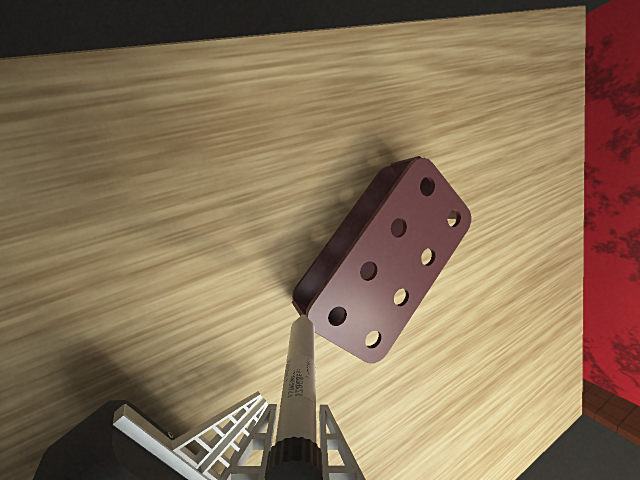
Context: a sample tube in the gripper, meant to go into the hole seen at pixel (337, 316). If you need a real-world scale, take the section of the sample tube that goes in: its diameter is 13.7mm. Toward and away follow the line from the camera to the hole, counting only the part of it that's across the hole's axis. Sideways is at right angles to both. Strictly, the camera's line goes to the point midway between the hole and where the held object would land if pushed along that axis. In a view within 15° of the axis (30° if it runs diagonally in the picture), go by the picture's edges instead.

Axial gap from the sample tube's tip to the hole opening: 7.6 mm
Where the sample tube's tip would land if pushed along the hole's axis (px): x=300, y=311
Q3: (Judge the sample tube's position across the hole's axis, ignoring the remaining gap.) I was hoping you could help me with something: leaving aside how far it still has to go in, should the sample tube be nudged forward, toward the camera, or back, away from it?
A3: back
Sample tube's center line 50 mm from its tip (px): x=299, y=381
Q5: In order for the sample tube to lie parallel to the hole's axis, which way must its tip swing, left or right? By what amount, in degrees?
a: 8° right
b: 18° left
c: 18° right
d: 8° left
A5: b
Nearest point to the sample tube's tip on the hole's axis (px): x=342, y=321
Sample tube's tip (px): x=303, y=316
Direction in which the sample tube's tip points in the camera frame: [-0.05, -0.27, 0.96]
